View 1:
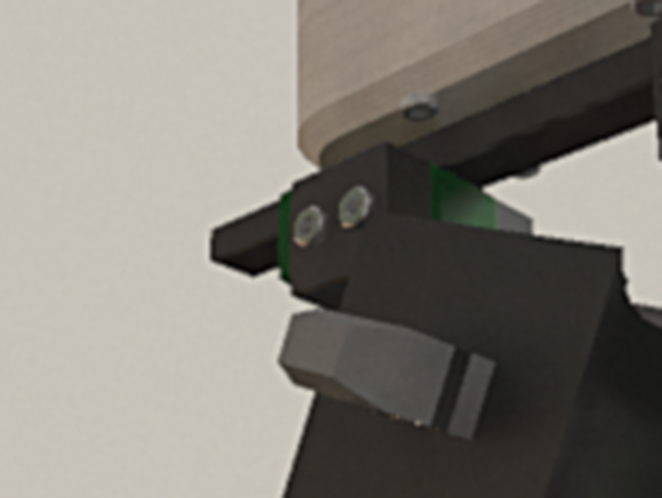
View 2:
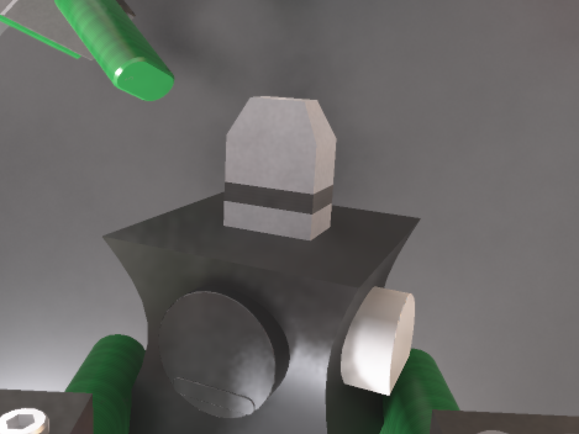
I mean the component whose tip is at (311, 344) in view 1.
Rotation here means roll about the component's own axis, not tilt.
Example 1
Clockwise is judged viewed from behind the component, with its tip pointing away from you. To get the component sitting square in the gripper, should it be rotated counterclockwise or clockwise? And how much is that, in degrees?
Clockwise, 24 deg
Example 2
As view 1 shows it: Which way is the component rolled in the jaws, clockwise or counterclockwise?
Clockwise
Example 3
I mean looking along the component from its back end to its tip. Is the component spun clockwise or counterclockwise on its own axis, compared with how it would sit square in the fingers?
Counterclockwise
